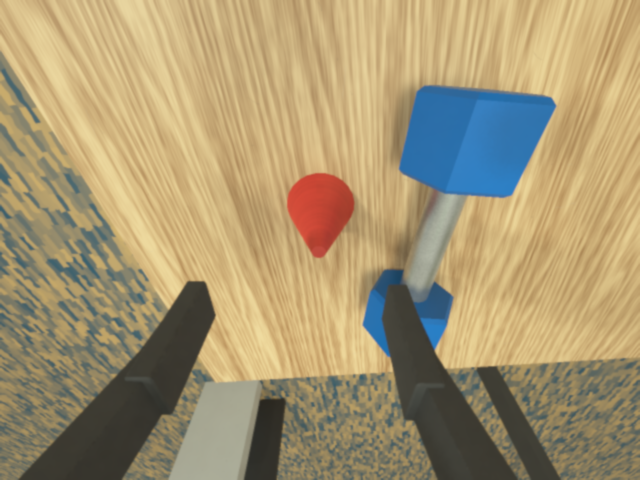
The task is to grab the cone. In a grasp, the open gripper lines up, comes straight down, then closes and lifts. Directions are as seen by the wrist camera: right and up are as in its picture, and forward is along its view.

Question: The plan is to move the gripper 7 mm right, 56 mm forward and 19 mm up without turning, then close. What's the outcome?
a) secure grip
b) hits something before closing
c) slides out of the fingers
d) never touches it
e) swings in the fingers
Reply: a

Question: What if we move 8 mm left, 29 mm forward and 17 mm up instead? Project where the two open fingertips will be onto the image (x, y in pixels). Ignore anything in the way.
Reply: [218, 253] and [354, 255]

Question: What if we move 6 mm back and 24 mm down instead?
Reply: [205, 362] and [388, 366]

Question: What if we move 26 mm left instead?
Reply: [148, 299] and [320, 302]

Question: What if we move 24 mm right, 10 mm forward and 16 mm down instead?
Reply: [273, 330] and [432, 333]
